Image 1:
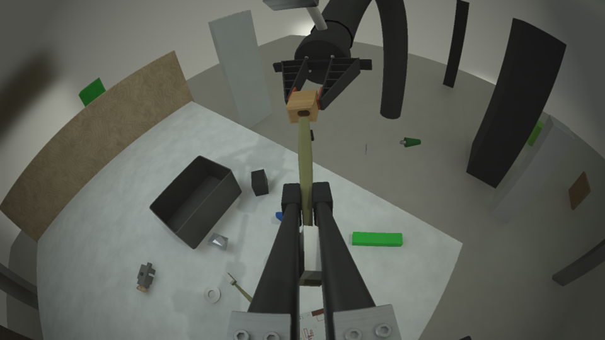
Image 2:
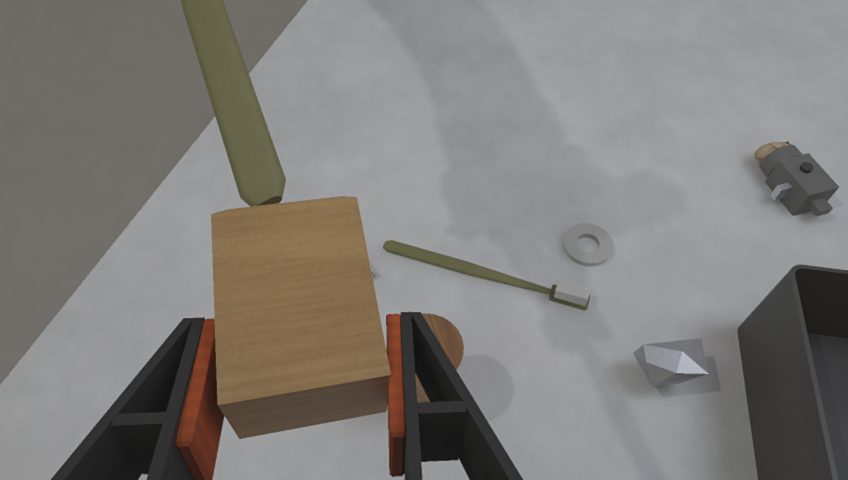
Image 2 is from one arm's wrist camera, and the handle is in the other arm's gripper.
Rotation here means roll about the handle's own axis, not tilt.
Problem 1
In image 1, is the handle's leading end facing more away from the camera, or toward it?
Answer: away
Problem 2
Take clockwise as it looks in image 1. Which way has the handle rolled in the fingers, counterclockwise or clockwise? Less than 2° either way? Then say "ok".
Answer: clockwise
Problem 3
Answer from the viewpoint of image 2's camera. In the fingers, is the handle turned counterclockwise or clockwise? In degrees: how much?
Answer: 14° counterclockwise
